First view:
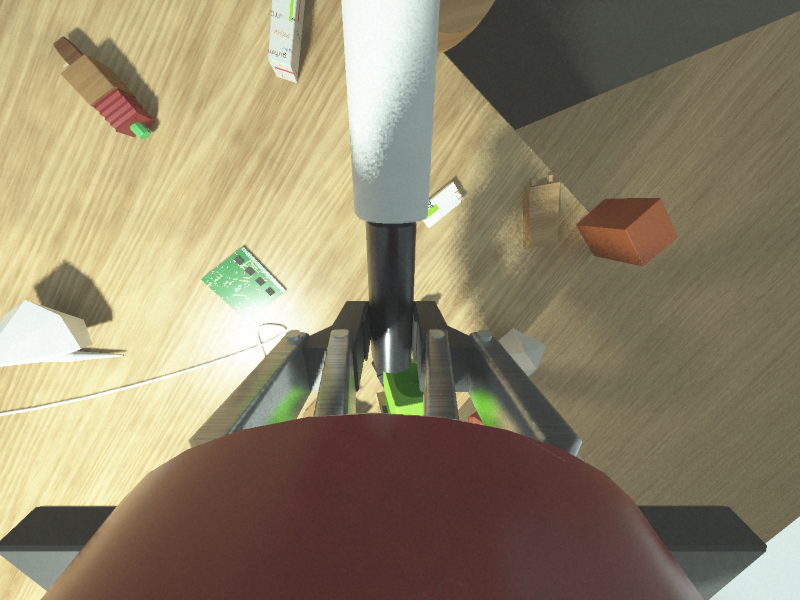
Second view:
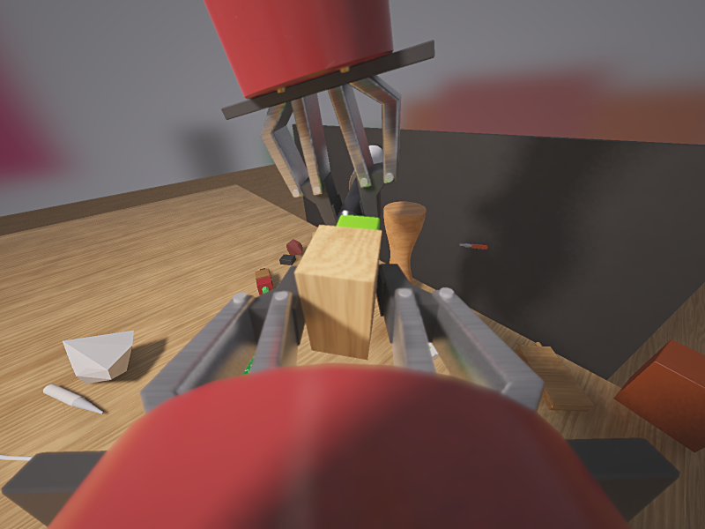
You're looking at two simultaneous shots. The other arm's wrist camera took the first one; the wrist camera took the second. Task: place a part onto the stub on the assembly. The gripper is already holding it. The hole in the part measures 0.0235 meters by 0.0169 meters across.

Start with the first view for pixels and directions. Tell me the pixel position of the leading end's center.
(412, 378)
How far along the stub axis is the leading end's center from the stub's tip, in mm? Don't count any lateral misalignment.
12.0 mm
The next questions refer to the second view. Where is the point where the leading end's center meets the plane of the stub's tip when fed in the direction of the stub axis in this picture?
(362, 226)
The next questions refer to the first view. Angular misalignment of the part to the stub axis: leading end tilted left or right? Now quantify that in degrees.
Left, 1°
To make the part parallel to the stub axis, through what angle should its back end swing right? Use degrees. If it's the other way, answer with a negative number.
-1
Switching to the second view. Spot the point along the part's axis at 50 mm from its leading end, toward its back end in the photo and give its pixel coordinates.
(343, 299)
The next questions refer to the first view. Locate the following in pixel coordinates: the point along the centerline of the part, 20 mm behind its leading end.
(411, 409)
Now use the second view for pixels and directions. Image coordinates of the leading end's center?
(359, 237)
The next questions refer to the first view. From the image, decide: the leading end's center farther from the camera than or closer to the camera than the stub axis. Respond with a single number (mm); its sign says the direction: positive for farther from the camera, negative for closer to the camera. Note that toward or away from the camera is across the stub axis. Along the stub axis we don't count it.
0.7
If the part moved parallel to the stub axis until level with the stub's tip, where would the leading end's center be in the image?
(412, 358)
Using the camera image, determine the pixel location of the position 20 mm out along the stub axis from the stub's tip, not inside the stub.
(391, 391)
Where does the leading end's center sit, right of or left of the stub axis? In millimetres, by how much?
Right, 10.0 mm
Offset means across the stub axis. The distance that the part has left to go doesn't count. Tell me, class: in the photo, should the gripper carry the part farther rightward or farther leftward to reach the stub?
It should carry it farther leftward.
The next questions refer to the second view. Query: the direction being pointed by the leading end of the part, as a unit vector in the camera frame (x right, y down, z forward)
[0.19, -0.64, 0.74]
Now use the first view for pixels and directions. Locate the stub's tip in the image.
(390, 359)
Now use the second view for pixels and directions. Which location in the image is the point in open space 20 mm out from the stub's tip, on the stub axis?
(341, 246)
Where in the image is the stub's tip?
(347, 228)
